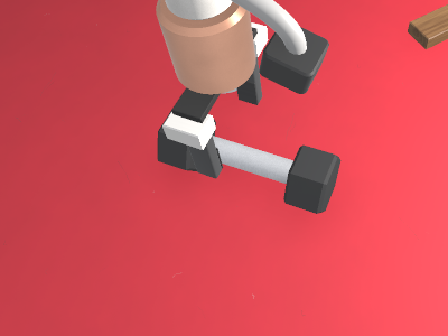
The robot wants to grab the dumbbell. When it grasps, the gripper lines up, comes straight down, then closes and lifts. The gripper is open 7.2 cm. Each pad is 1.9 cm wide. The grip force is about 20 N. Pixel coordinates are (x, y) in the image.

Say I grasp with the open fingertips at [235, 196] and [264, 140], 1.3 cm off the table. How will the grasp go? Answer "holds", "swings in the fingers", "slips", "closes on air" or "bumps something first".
holds
